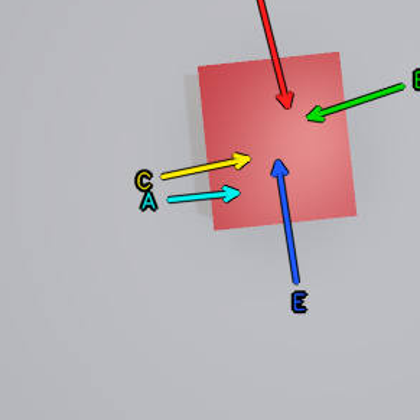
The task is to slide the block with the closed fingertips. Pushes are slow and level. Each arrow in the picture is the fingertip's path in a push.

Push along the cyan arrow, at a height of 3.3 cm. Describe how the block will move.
It slides, and turns counterclockwise by about 15° (seen from above).
